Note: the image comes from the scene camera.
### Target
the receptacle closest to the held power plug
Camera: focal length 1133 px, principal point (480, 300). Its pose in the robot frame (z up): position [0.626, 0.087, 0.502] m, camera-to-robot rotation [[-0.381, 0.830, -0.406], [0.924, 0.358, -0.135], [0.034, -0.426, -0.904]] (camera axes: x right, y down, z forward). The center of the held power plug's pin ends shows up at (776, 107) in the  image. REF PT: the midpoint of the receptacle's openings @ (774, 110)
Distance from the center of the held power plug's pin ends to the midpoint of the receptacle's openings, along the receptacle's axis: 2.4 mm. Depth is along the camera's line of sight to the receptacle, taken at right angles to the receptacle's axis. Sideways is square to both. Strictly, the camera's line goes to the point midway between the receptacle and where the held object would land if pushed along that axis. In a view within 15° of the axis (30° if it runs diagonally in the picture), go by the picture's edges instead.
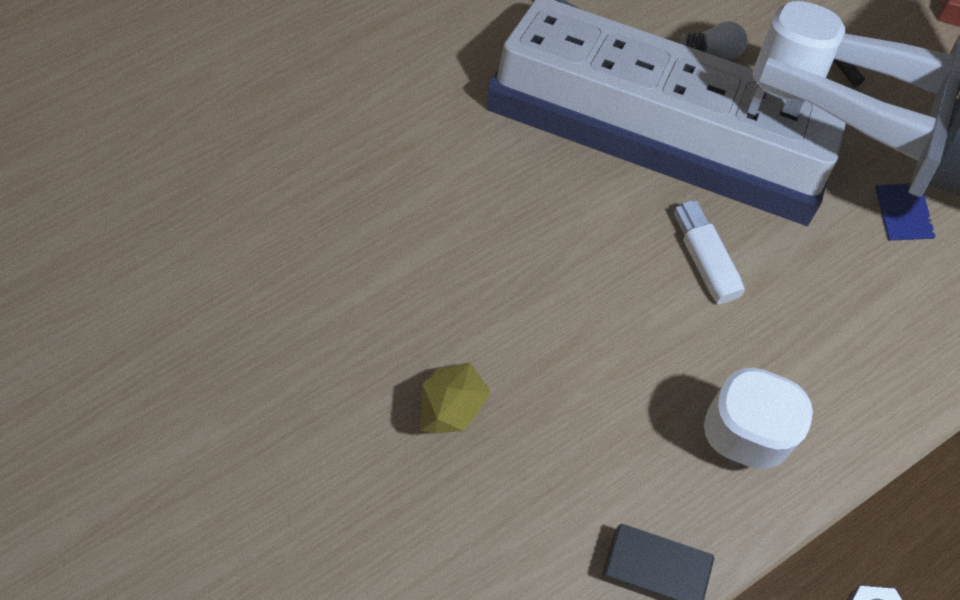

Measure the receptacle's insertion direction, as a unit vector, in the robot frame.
[0.36, 0.00, -0.93]
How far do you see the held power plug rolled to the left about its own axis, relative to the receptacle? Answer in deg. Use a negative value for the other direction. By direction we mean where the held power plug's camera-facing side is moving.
4
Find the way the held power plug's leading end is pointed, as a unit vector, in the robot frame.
[0.37, 0.03, -0.93]
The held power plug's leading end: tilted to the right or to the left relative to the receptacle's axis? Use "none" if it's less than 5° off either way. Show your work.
Leading end at (776, 107)
30 mm back along its center line: (796, 56)
If it were straight, that would be at (797, 57)
The difference has a component of 1.7 px to the left
At about 2.1 px/mm, that's 1.7 / 2.1 = 0.8 mm
Its rear end leans asin(0.8 / 30) = 2° that way, so its leading end points to the right
=> none
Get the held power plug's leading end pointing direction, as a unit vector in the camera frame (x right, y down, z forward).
[-0.15, 0.71, 0.69]
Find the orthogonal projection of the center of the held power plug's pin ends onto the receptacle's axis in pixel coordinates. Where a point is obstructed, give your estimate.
(776, 106)
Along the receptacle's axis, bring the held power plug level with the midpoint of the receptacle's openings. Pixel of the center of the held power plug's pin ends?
(774, 111)
